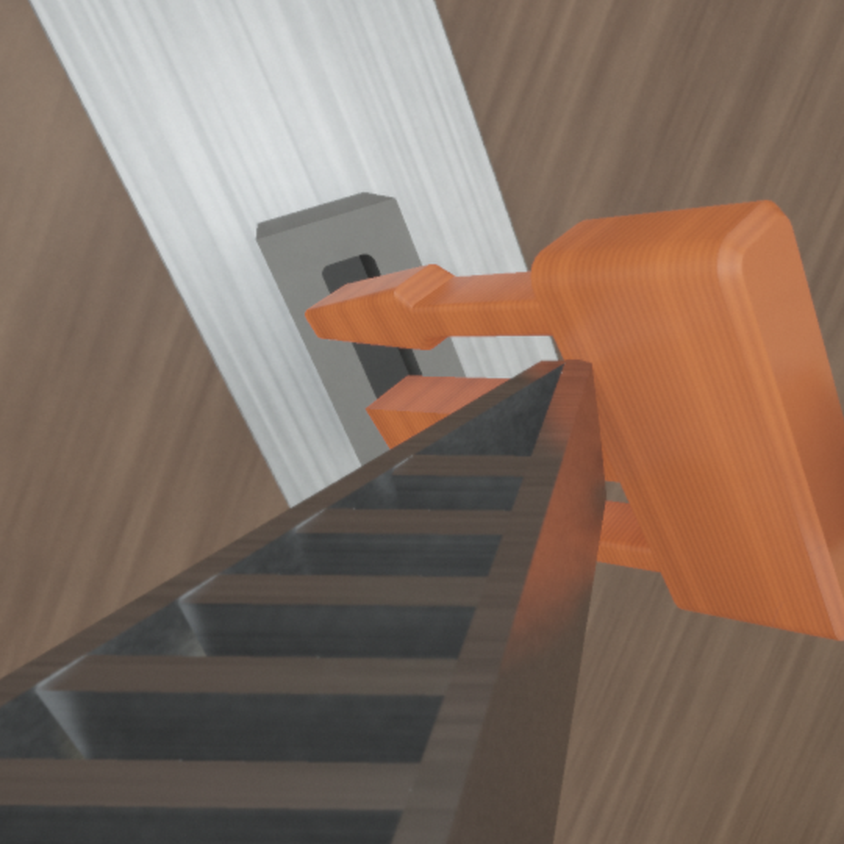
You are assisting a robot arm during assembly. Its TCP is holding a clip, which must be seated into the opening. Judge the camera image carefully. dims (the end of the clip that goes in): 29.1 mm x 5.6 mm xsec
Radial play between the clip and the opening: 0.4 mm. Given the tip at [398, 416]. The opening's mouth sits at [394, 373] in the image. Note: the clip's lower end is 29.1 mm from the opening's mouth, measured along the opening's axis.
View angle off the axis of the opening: 13°
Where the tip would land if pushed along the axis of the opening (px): [367, 362]
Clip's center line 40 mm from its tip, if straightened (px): [488, 578]

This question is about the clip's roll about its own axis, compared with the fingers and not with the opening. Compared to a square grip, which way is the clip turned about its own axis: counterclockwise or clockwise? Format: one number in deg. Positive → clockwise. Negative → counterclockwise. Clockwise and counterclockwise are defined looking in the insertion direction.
-33

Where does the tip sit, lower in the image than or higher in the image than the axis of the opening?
Higher

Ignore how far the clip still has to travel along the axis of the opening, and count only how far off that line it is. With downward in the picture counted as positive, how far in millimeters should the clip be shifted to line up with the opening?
+2 mm

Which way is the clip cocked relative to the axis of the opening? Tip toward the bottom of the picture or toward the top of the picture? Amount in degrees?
Down, 6°

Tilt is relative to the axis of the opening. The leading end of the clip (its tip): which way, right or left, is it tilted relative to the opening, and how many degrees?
Left, 30°

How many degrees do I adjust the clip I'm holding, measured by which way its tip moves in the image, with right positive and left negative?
30°

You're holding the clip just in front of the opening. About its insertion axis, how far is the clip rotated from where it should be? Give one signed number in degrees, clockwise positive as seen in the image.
-8°

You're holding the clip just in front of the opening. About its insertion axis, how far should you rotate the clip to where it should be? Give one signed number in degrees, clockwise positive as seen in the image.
+8°

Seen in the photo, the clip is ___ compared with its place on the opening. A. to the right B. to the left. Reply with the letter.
B

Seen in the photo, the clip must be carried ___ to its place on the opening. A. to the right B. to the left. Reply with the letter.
A
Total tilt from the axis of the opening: 31°
